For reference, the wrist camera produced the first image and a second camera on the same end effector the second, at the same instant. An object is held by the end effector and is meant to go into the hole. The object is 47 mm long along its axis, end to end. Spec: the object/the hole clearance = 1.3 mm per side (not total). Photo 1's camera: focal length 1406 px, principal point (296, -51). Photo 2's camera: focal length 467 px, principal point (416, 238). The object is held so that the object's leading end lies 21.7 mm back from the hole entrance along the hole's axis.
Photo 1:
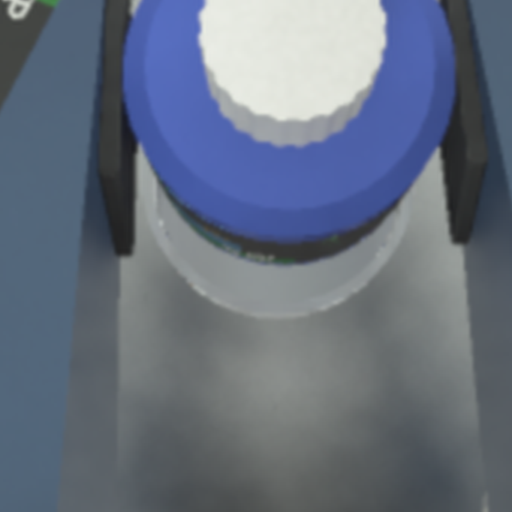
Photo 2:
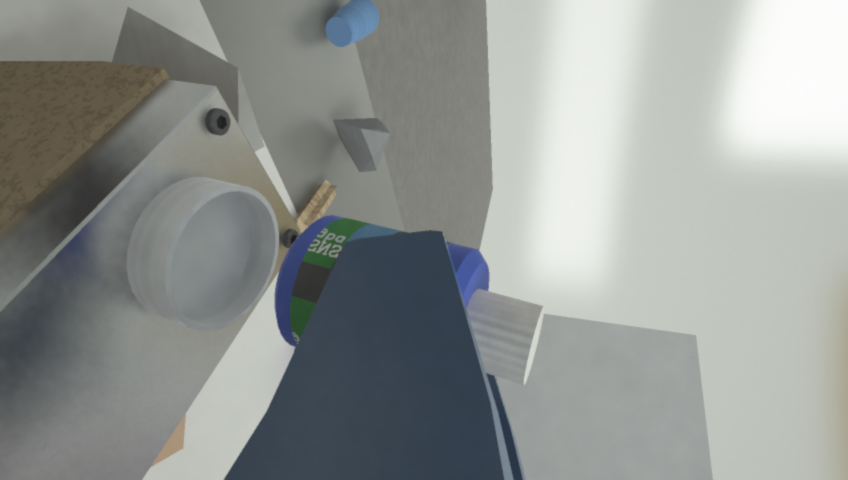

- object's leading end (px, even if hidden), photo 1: (284, 133)
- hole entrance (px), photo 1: (278, 172)
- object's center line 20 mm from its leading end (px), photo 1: (287, 97)
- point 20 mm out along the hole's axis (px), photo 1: (280, 145)
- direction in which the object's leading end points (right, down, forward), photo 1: [-0.02, 0.29, 0.96]
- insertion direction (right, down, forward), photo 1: [-0.02, 0.30, 0.95]
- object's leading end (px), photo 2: (312, 278)
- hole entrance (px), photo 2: (230, 258)
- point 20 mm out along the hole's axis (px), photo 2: (303, 280)
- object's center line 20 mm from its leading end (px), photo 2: (397, 304)
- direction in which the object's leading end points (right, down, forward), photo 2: [-0.91, -0.22, 0.35]
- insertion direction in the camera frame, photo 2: [-0.91, -0.22, 0.35]
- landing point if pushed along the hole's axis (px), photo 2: (233, 255)
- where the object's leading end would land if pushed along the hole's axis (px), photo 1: (281, 163)
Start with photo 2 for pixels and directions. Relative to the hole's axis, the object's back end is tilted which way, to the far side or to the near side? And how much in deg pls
0.1 deg to the far side
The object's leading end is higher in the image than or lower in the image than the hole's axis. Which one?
higher
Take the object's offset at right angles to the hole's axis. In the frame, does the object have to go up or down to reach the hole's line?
It has to go down in the frame.
